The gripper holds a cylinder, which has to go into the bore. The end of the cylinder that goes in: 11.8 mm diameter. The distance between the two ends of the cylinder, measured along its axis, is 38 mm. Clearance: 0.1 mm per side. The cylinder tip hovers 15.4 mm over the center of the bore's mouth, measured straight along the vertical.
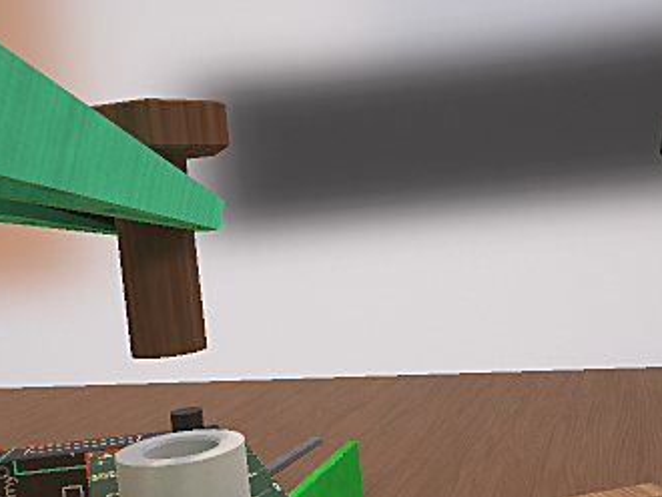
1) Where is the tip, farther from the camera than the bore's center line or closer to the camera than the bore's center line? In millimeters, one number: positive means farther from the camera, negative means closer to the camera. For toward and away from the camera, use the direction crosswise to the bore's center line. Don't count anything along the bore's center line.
0.0
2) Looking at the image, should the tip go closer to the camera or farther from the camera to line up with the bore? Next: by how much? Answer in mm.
0.0 mm
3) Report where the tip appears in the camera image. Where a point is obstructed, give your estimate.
(169, 351)
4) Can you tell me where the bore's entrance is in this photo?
(180, 446)
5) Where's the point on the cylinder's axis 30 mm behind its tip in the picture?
(147, 162)
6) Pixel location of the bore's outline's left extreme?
(142, 452)
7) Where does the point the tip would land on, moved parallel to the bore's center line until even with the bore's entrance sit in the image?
(180, 446)
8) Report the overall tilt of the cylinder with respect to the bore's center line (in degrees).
0°
